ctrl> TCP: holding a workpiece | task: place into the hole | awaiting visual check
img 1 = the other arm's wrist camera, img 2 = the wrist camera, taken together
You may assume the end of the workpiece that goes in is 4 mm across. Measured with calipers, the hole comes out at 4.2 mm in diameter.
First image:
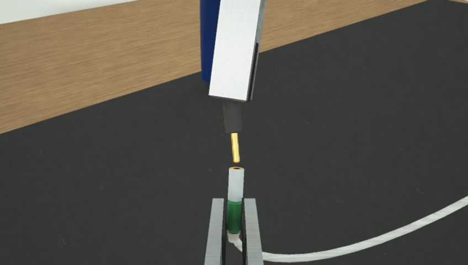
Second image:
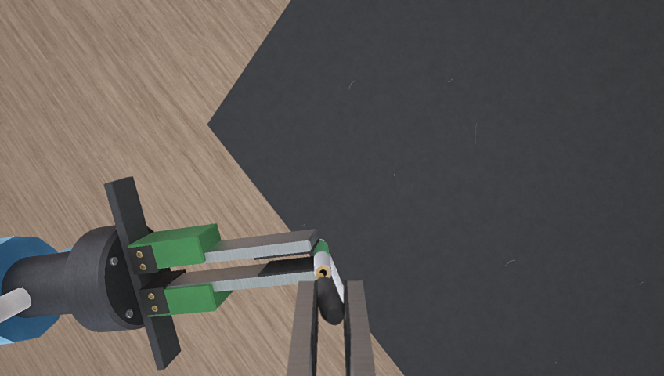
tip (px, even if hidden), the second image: [319, 276]
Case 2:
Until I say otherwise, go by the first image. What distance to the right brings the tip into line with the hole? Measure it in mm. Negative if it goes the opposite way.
0.2
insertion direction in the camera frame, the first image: [-0.05, 1.00, 0.08]
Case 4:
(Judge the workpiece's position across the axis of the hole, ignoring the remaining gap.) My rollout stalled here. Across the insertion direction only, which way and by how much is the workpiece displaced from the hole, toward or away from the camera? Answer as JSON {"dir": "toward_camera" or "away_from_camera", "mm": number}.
{"dir": "toward_camera", "mm": 1.8}
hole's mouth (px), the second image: [323, 273]
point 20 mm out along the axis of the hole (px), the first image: [238, 135]
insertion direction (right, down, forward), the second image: [-0.06, -0.22, 0.97]
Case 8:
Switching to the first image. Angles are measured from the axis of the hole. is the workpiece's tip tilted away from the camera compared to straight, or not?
no
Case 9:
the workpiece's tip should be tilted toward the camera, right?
no
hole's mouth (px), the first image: [236, 168]
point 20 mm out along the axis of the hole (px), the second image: [324, 290]
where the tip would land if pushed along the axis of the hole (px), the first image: [236, 169]
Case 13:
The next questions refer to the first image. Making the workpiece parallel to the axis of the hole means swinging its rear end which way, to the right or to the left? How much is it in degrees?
8° right
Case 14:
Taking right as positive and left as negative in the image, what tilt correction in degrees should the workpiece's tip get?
-8°
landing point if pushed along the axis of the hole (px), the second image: [319, 273]
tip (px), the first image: [236, 162]
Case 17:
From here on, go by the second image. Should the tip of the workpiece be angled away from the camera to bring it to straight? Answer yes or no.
no
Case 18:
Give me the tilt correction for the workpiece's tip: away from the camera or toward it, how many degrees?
Toward the camera, 8°
